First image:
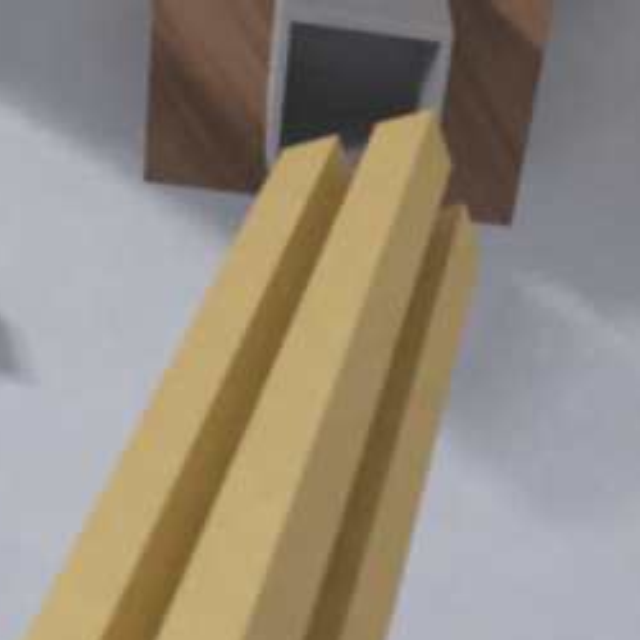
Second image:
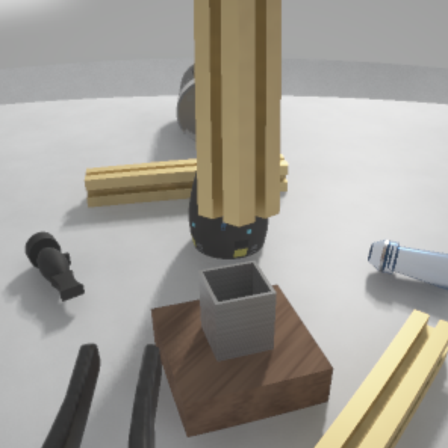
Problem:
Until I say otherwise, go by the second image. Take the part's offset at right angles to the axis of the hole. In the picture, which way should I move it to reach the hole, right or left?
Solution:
left

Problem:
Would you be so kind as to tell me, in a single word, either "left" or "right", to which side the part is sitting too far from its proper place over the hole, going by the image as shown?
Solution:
right

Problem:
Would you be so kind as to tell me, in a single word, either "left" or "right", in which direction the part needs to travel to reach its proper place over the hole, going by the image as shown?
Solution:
left

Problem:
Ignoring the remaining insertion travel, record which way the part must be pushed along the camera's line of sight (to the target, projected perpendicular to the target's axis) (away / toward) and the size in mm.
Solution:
Away, 2 mm

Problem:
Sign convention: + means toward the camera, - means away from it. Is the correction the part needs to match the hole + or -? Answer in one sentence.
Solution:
The correction is -.

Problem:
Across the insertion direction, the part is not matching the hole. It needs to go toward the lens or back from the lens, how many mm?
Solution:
Back from the lens, 2 mm.

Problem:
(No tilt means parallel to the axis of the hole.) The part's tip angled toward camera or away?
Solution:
toward

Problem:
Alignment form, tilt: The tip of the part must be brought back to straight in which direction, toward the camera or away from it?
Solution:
The tip must be brought back 11° away from the camera.
